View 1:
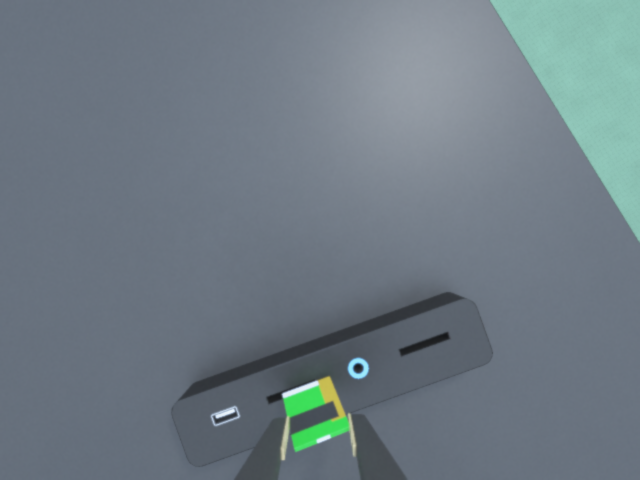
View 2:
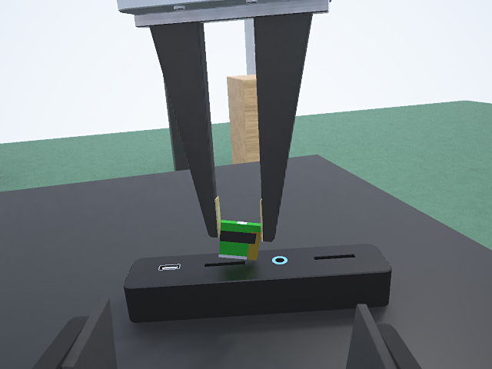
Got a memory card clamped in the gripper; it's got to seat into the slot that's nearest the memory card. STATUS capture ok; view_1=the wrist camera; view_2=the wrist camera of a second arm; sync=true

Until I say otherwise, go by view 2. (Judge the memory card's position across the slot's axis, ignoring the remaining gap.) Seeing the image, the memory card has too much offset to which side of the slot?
The right

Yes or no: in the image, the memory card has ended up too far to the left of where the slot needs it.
No

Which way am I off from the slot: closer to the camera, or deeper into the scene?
Deeper into the scene.

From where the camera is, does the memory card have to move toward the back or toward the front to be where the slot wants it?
front

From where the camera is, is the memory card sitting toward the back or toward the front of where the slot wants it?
back

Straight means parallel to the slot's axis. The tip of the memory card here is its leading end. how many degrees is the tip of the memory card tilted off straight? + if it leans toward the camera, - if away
-22.2°

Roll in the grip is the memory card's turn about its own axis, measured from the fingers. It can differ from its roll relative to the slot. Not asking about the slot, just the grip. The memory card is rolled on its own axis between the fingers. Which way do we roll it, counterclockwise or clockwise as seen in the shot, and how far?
Clockwise, 11.0°

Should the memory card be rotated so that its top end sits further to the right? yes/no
no

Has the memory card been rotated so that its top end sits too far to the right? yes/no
yes

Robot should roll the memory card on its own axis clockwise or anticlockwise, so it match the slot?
anticlockwise

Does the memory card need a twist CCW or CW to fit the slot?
It needs a 3.9° twist CCW.
